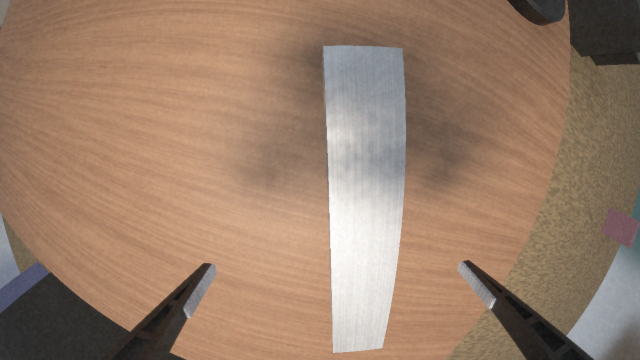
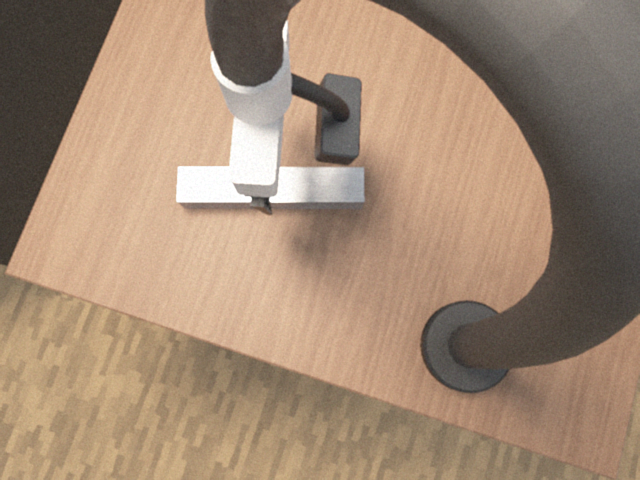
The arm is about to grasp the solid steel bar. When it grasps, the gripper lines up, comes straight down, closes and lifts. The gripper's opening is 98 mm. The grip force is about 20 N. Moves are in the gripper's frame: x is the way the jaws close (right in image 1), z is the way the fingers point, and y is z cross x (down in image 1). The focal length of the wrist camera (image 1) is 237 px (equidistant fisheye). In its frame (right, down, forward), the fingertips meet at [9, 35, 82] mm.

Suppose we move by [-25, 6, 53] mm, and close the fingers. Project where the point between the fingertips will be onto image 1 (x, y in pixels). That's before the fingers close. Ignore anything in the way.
[291, 227]

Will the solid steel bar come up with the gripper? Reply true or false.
false

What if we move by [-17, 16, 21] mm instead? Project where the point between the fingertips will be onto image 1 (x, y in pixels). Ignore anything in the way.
[302, 275]

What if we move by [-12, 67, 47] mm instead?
[313, 309]

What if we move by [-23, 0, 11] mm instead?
[283, 259]

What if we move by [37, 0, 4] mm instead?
[431, 264]
